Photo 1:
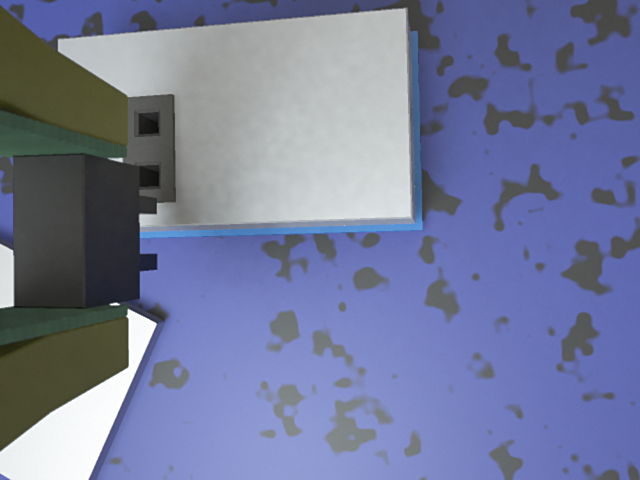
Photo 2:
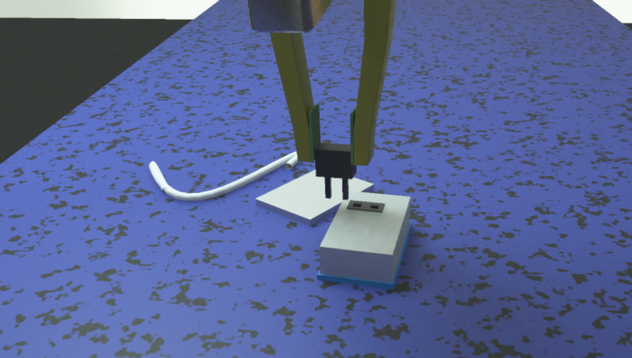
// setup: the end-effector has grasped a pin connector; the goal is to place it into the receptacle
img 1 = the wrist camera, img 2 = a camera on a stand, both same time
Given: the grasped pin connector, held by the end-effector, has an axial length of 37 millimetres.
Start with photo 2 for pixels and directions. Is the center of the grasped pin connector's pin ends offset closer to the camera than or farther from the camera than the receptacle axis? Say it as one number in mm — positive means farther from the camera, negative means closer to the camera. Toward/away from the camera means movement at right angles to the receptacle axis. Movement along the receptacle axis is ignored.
1.6

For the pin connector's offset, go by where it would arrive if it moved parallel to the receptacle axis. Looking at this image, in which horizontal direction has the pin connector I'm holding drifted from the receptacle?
To the left.

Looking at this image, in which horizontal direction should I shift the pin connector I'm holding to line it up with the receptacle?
To the right.

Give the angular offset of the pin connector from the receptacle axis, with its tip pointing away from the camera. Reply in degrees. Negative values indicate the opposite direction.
-1

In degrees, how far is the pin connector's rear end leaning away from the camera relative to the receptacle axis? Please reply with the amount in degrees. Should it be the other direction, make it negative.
1

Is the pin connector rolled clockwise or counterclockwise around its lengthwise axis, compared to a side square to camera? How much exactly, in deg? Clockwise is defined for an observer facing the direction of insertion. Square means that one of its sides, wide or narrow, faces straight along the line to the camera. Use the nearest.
Clockwise, 15 degrees

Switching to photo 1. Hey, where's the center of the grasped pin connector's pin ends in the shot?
(149, 233)

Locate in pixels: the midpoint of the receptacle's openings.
(147, 149)

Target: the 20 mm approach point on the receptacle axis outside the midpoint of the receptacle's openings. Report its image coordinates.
(103, 131)

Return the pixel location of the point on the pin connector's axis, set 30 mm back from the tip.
(71, 231)

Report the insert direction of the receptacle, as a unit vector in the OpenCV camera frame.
[0.18, 0.03, 0.98]

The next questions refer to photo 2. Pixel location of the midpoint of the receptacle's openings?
(365, 205)

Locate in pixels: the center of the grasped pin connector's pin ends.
(337, 198)

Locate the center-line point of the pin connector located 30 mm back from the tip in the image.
(335, 156)

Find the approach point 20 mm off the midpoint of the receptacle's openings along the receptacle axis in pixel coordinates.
(366, 178)

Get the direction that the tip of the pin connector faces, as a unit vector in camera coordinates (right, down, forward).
[0.04, 0.92, 0.39]

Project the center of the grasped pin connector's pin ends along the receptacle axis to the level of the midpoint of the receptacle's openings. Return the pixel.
(337, 204)

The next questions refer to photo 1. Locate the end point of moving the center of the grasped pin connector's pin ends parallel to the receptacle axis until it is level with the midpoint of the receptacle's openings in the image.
(158, 234)

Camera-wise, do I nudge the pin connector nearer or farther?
farther

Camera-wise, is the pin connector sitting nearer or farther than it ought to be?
nearer
